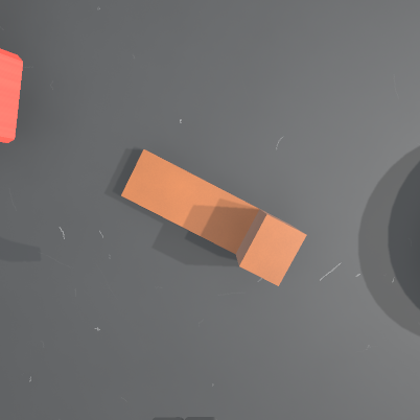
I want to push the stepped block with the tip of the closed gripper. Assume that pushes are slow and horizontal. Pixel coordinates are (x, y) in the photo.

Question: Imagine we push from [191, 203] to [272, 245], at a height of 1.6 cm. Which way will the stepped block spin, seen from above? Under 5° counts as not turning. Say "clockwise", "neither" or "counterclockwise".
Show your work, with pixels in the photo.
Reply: In the photo, it goes mostly right.
The center of mass is at [232, 224].
The push's line passes through the center of mass.
Pushing right, through the center of mass, slides it with almost no turn.
Answer: neither
